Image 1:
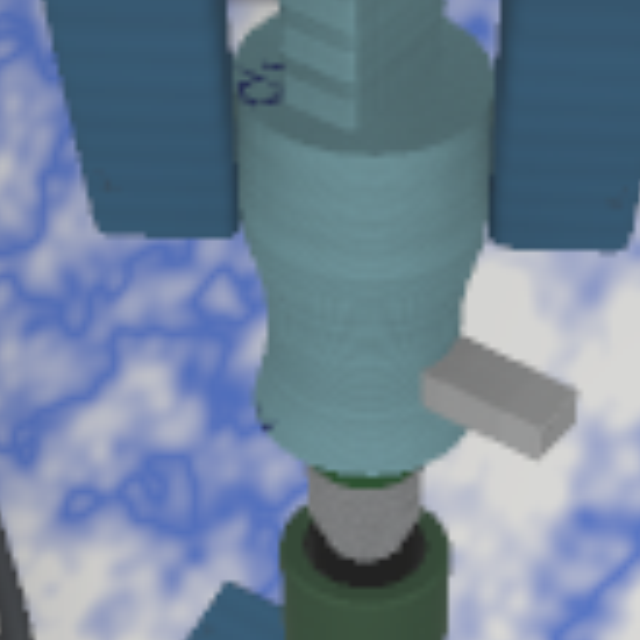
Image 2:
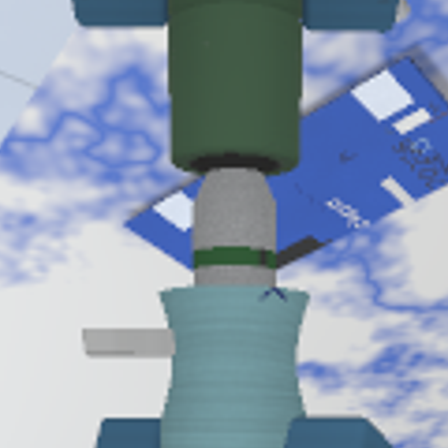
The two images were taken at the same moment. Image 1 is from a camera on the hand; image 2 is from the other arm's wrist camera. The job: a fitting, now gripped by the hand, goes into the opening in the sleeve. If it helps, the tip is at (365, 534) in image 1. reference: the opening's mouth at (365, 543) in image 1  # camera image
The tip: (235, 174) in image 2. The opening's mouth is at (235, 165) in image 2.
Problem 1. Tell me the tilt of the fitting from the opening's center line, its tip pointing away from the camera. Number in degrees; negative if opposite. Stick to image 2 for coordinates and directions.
0
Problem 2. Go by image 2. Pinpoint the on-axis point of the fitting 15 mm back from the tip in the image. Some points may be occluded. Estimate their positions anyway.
(234, 317)
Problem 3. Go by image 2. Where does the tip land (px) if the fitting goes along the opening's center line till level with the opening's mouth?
(235, 165)
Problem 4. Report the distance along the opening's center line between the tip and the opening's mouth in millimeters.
1.0 mm
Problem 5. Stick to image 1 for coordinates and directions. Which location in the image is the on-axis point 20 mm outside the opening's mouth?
(364, 318)
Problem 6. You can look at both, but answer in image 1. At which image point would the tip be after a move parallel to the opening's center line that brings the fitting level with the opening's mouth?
(365, 543)
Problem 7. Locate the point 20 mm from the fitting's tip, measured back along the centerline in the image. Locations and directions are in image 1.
(364, 306)
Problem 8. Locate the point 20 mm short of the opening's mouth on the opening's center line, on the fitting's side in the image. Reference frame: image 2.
(234, 355)
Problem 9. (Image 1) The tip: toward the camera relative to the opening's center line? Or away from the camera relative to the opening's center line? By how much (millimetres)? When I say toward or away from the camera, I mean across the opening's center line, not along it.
0.0 mm
